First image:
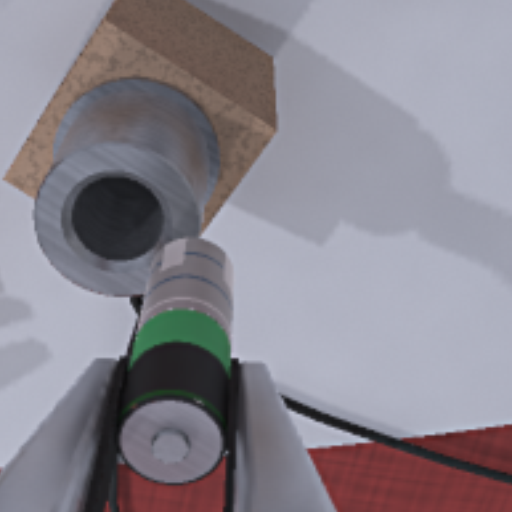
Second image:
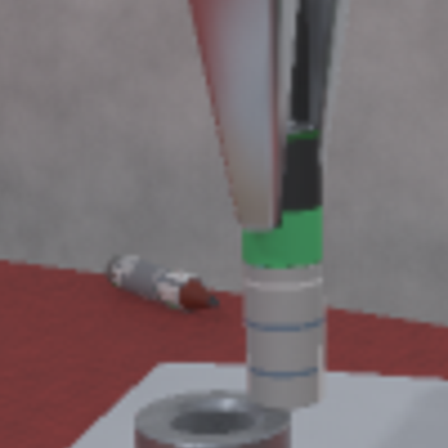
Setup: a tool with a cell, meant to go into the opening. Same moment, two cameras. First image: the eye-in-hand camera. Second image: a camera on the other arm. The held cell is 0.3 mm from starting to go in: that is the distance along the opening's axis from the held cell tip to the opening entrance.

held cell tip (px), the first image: (192, 275)
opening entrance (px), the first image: (116, 223)
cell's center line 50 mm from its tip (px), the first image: (171, 442)
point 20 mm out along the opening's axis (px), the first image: (99, 276)
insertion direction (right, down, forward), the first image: [0.10, -0.29, 0.95]
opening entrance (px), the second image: (212, 415)
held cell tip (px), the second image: (286, 398)
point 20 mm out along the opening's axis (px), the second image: (209, 307)
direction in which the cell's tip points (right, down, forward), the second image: [0.03, 0.93, 0.36]
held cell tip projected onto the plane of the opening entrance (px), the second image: (286, 399)
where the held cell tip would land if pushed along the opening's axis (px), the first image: (192, 274)
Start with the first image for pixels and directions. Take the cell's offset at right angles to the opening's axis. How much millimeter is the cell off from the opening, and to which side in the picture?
14 mm to the right
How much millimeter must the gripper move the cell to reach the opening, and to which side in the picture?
14 mm to the left
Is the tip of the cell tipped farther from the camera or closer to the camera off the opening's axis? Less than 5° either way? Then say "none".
none
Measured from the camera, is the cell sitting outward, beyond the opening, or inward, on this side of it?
Outward
